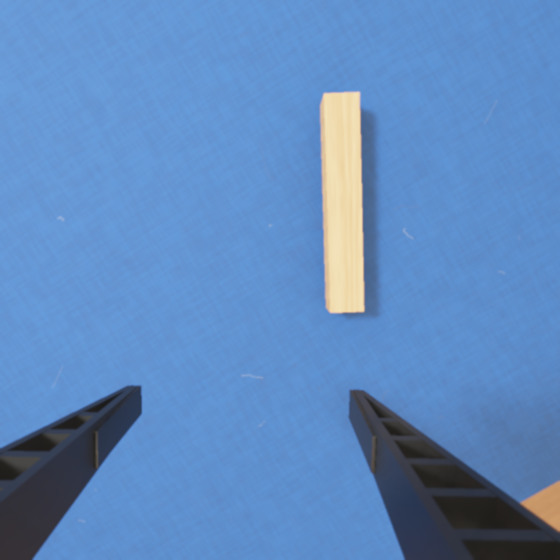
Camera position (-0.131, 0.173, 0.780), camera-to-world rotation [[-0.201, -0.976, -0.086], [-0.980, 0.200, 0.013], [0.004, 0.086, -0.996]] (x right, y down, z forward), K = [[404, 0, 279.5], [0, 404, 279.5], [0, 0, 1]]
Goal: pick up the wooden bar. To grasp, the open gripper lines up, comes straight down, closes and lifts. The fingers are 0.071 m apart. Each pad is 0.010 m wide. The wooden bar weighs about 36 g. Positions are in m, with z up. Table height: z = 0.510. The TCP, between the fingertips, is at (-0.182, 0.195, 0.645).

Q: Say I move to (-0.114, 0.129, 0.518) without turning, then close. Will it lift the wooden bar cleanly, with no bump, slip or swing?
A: Yes

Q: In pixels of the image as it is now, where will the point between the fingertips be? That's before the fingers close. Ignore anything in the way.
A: (341, 203)

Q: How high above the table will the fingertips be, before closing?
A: 0.008 m

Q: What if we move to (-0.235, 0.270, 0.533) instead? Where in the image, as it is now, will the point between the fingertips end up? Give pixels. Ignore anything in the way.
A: (161, 436)

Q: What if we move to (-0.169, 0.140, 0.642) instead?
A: (395, 331)

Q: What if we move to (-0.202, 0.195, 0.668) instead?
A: (254, 498)
